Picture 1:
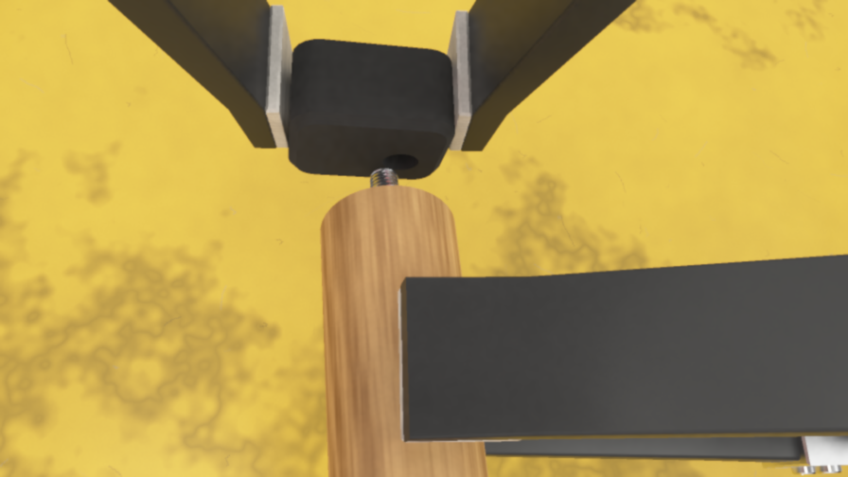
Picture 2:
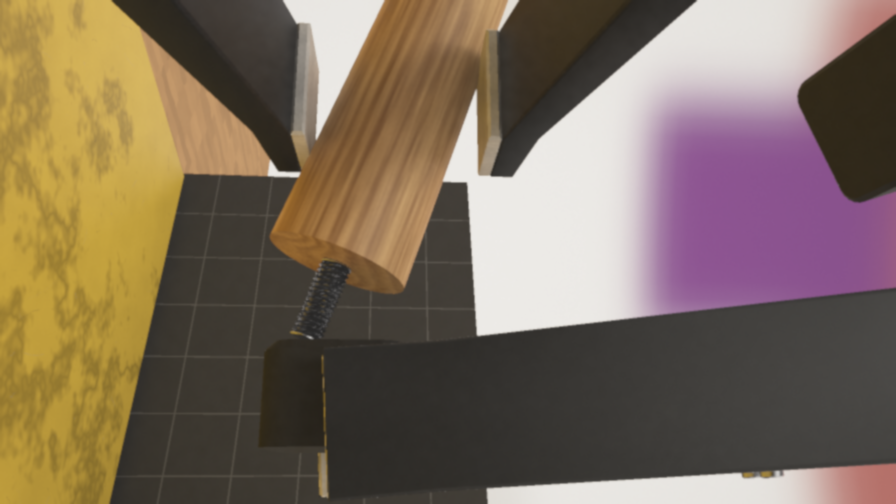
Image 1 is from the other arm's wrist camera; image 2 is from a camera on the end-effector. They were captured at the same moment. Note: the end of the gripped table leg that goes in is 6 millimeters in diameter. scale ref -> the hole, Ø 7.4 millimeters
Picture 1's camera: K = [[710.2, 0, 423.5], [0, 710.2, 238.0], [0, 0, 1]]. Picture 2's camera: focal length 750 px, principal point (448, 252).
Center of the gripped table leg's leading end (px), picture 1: (383, 177)
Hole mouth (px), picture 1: (400, 162)
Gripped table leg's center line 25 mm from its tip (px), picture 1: (391, 273)
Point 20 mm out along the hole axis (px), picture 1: (402, 255)
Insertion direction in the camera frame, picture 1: [-0.03, -0.94, 0.34]
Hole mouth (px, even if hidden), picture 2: (325, 346)
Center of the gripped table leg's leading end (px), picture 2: (305, 339)
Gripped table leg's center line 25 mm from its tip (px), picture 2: (357, 215)
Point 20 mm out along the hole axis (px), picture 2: (330, 237)
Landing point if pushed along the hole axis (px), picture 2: (304, 349)
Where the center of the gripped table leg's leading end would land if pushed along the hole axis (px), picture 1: (383, 169)
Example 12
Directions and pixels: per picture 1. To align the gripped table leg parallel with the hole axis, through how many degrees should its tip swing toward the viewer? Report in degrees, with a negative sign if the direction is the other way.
+20
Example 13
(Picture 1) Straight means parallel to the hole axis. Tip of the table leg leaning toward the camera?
No
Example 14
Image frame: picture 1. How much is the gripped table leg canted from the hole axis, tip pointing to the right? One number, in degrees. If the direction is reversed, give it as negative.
-3
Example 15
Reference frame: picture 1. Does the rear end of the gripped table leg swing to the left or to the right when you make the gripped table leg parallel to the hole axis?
Left
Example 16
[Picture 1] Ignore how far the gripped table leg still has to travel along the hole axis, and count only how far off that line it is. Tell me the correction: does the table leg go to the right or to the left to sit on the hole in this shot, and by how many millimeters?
To the right, 3 millimeters
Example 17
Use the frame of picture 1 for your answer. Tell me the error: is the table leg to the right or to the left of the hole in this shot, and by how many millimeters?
To the left, 3 millimeters
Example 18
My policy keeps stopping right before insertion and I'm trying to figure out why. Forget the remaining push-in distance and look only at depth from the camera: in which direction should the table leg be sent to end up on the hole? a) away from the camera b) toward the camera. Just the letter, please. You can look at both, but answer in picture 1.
b
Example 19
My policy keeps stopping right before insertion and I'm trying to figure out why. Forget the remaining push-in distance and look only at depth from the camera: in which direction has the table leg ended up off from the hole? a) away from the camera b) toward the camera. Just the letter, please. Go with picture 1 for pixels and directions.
a
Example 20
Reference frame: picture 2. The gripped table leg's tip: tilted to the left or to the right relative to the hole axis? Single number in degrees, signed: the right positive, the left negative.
-20
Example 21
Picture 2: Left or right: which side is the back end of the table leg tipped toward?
Right
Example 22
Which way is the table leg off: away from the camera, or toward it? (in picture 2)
away
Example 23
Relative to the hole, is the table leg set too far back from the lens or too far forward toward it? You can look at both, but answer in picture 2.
Too far back from the lens, 3 mm.
